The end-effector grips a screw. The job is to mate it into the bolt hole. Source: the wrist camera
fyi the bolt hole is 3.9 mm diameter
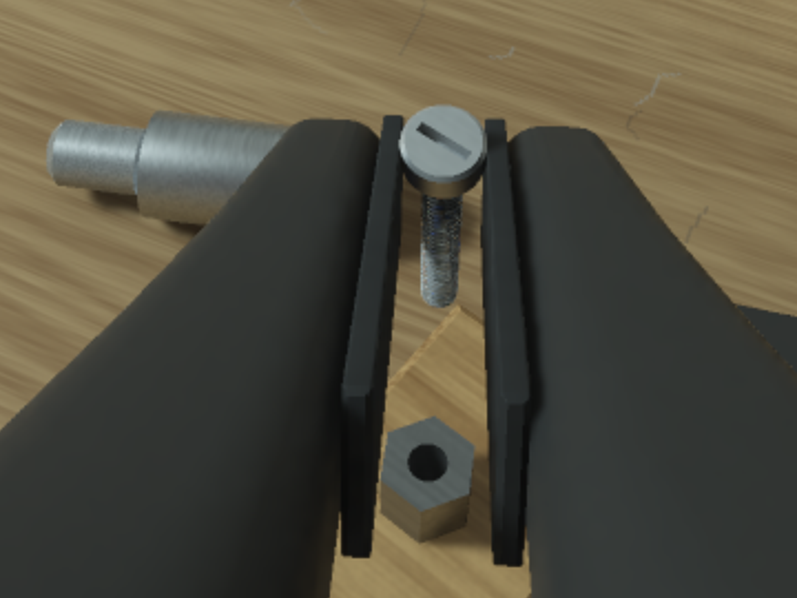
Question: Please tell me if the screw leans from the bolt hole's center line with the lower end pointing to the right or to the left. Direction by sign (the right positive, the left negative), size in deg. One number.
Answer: 1
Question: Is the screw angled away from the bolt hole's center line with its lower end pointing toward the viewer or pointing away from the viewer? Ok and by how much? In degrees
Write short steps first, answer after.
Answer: Lower end at [439, 291]
20 mm back along its center line: [442, 185]
If it were straight, that would be at [447, 142]
The difference has a component of 40.5 px toward the viewer
At about 11.56 px/mm, that's 40.5 / 11.56 = 3.5 mm
Its rear end leans asin(3.5 / 20) = 10° that way, so its lower end points away from the viewer
So: away, 10 deg
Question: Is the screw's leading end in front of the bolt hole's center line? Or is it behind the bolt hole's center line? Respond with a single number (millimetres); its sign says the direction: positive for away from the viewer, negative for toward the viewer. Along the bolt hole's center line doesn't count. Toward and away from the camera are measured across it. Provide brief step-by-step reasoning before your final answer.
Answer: Lower end at [439, 291], bolt hole at [427, 462]
Gap along the axis ≈ 28.5 mm
Pushed straight in, it lands at [431, 446]
Its miss has a component of 16.2 px away from the viewer
Scale that way ≈ 9.8 px/mm
Offset = 16.2 / 9.8 = 1.7 mm
So: 1.7
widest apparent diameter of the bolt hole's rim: 41 px
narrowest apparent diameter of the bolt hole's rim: 38 px
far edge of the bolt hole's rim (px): [428, 443]
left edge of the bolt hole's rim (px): [407, 461]
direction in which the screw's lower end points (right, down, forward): [0.05, 0.52, 0.85]
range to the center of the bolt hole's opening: 14.0 cm
